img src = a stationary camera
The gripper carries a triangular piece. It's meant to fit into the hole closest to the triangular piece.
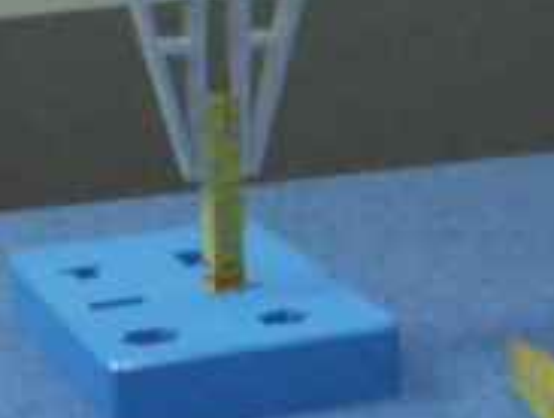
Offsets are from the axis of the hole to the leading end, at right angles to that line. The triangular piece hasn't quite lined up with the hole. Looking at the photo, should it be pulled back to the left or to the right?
It should be pulled back to the right.
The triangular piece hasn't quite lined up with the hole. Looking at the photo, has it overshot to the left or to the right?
It has overshot to the left.
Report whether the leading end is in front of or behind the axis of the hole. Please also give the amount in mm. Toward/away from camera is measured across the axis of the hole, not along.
Can't tell exactly from this view: somewhere between 8.0 mm in front and 3.0 mm behind. A closer look or another angle would help.
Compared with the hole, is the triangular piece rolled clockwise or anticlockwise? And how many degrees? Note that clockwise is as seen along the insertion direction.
Unclear from this view: probably between 21° clockwise and 12° anticlockwise. I'd look again from closer, or from another side.
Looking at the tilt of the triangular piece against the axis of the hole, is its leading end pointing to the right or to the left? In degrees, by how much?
Left, 2°
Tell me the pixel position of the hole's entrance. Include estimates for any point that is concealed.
(243, 285)
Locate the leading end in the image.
(221, 289)
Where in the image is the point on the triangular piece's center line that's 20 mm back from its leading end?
(218, 194)
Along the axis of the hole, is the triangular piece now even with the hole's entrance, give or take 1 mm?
Yes
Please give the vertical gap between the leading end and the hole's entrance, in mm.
0.3 mm
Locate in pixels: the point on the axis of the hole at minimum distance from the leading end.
(243, 283)
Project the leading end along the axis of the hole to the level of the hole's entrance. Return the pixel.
(221, 290)
